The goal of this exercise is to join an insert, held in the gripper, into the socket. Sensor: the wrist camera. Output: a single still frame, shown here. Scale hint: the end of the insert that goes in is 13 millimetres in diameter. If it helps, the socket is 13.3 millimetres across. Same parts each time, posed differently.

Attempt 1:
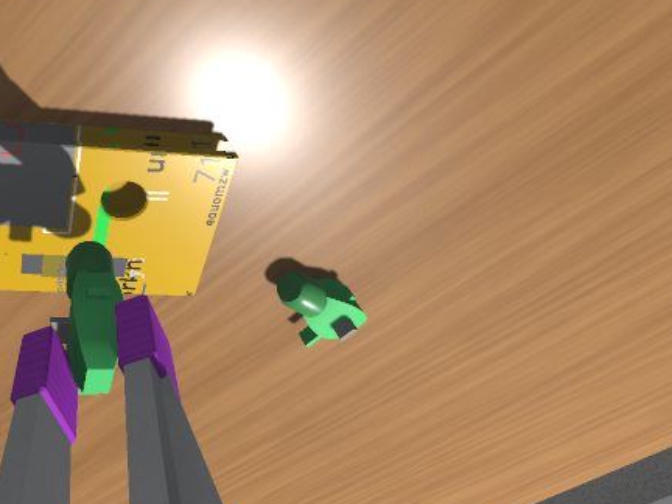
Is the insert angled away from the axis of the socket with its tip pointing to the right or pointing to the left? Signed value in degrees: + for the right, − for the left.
0.0
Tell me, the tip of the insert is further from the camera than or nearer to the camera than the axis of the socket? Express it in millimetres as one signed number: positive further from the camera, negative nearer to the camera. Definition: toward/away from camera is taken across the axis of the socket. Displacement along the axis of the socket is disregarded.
10
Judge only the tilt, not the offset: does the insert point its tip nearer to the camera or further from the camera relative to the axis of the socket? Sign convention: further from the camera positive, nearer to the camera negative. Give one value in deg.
0.0
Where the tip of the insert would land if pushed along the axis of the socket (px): (87, 233)
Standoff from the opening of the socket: 8 mm

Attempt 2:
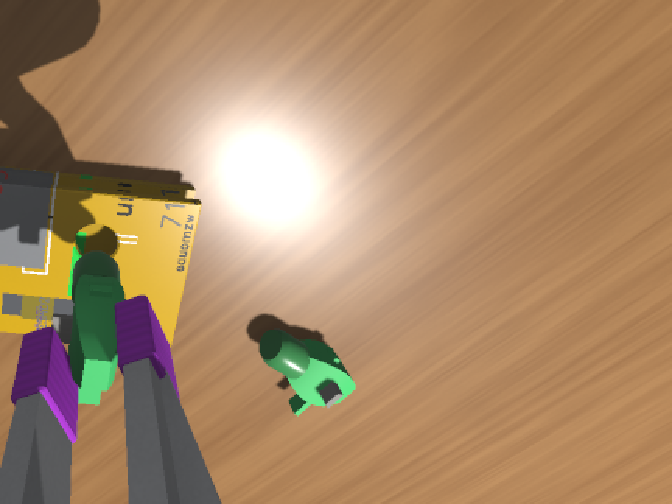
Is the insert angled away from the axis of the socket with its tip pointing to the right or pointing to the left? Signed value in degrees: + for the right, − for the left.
0.0
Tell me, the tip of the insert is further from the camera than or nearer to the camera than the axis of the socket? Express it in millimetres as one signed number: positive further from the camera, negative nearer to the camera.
0
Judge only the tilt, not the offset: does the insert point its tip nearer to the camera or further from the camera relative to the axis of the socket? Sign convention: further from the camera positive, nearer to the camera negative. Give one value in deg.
0.0
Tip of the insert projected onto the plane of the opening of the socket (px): (96, 243)
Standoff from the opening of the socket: 11 mm

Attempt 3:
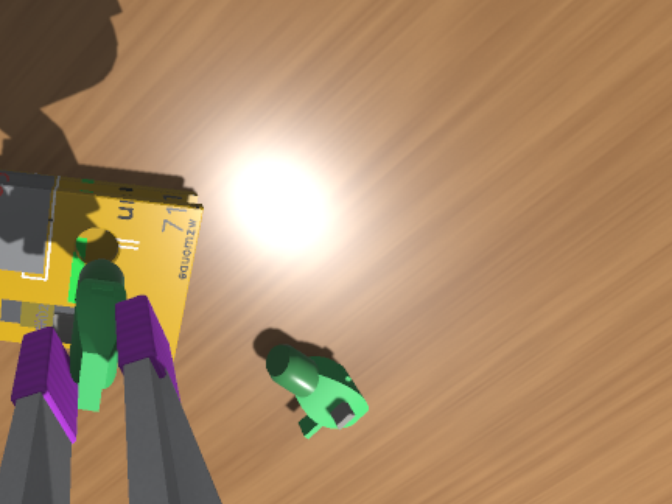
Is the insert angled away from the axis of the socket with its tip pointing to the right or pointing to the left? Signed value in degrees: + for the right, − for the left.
2.0
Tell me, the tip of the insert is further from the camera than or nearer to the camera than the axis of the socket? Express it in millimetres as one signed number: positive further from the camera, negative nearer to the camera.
3
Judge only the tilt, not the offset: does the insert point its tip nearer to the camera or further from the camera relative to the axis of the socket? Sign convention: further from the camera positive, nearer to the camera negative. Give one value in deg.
3.1
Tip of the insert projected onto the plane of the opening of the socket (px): (102, 257)
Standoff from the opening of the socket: 9 mm

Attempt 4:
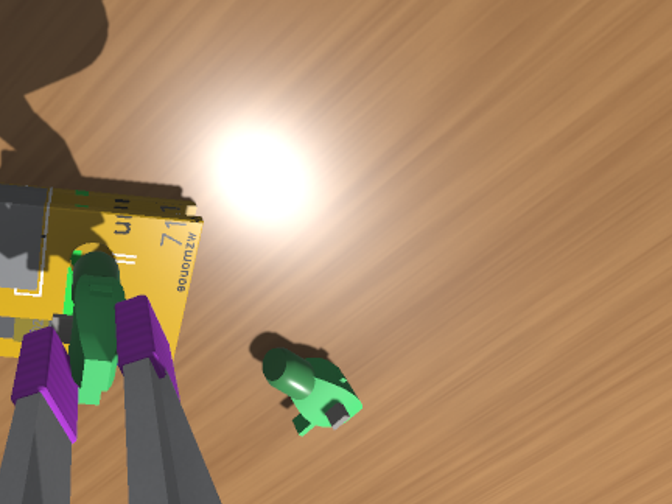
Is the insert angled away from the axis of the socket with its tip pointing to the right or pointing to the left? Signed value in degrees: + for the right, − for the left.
0.8
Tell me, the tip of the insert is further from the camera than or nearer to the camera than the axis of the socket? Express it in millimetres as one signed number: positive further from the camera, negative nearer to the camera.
-1
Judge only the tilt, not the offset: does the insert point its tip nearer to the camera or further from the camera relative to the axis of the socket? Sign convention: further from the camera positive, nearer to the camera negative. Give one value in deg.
0.3
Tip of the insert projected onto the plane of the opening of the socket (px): (96, 259)
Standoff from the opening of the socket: 3 mm

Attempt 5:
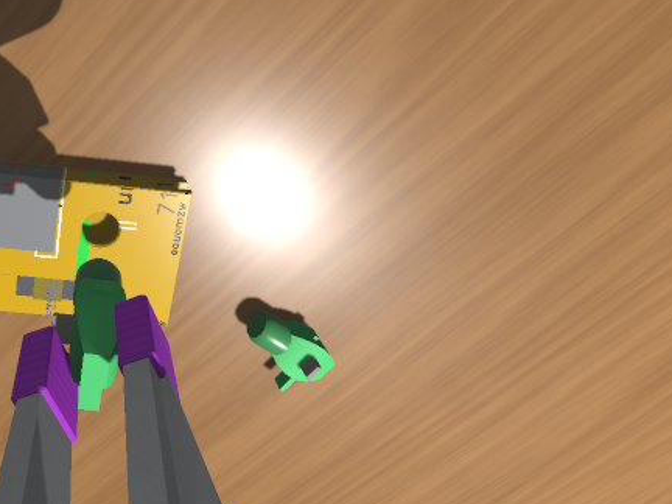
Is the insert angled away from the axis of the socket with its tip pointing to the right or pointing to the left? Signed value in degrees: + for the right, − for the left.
1.9
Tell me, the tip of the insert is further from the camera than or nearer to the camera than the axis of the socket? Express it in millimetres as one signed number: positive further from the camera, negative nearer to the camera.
-2
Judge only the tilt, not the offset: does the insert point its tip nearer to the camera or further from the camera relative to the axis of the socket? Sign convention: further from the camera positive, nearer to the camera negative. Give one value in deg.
3.5
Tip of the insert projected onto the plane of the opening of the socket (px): (97, 223)
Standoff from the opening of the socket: 29 mm

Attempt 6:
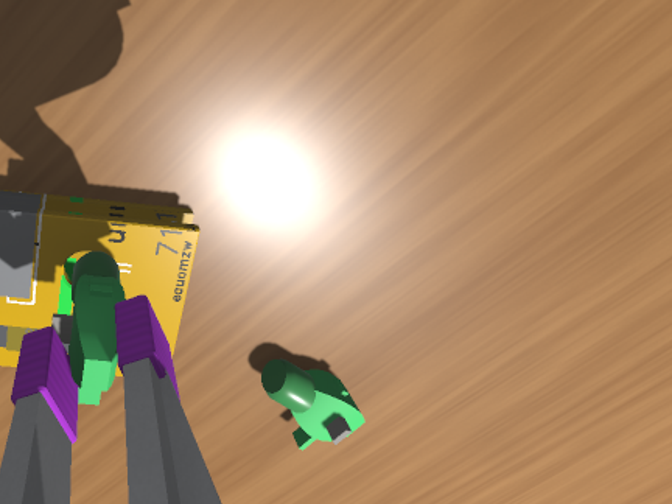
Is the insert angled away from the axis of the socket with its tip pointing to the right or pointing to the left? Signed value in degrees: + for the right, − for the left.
0.0
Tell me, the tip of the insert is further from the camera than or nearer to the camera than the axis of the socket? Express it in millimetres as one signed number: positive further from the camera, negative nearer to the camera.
-2
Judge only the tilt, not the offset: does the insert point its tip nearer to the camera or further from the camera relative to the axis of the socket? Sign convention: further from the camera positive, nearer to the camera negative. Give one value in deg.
0.0
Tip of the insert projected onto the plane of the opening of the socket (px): (96, 266)
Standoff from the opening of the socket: 0 mm
